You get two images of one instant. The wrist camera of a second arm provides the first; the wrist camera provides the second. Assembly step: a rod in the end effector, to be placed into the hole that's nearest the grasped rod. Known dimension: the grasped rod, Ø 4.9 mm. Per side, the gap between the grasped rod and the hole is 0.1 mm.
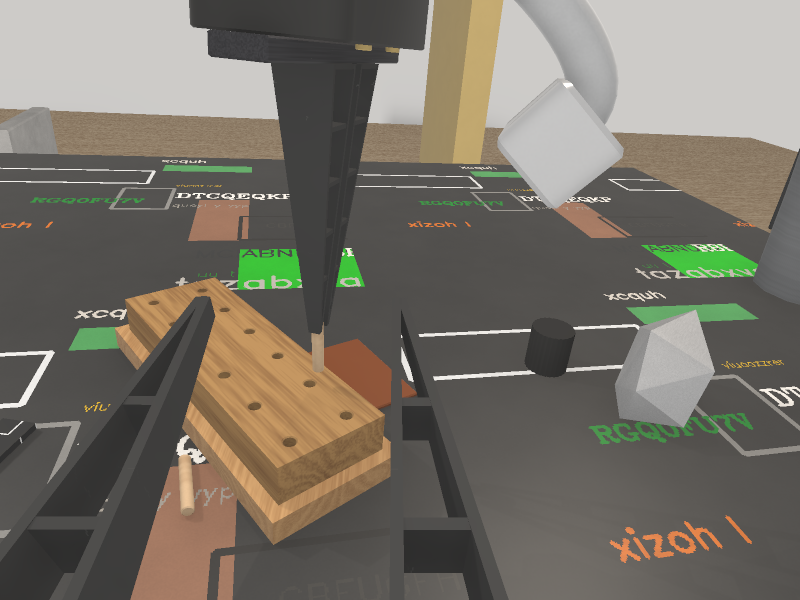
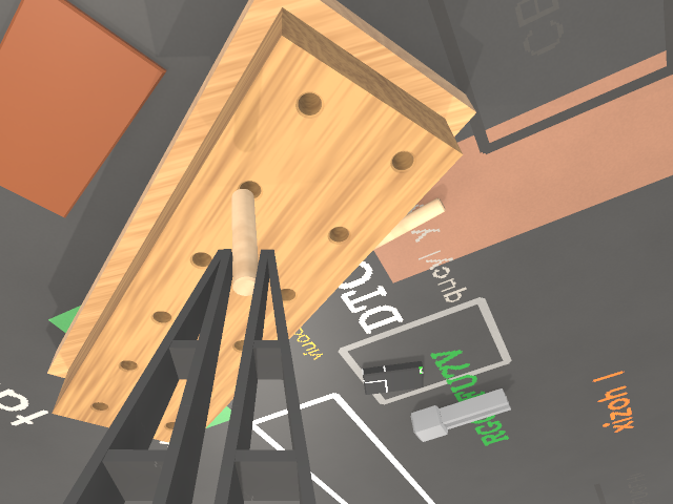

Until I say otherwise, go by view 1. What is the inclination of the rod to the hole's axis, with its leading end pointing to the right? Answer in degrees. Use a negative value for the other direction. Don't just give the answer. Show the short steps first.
Leading end at (318, 369)
10 mm back along its center line: (317, 350)
If it were straight, that would be at (318, 349)
The difference has a component of 0.7 px to the left
At about 2.44 px/mm, that's 0.7 / 2.44 = 0.3 mm
Its tail end leans asin(0.3 / 10) = 2° that way, so its leading end points to the right
=> 2

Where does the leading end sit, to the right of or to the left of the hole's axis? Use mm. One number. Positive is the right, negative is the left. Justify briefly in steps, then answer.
Leading end at (318, 369), hole at (309, 383)
Gap along the axis ≈ 7.2 mm
Pushed straight in, it lands at (318, 383)
Its miss has a component of 8.5 px to the right
Scale that way ≈ 2.36 px/mm
Offset = 8.5 / 2.36 = 3.6 mm
=> 3.6

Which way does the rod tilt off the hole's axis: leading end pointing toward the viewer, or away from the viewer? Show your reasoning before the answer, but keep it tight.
Leading end at (318, 369)
10 mm back along its center line: (317, 350)
If it were straight, that would be at (318, 349)
The difference has a component of 1.0 px toward the viewer
At about 1.31 px/mm, that's 1.0 / 1.31 = 0.8 mm
Its tail end leans asin(0.8 / 10) = 5° that way, so its leading end points away from the viewer
=> Away
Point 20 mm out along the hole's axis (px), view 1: (309, 343)
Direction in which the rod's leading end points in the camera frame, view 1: [-0.06, 0.85, 0.53]
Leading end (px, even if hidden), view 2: (242, 196)
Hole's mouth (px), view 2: (250, 191)
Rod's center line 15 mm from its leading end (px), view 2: (244, 239)
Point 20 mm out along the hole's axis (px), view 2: (245, 245)
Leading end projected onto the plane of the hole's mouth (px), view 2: (244, 179)
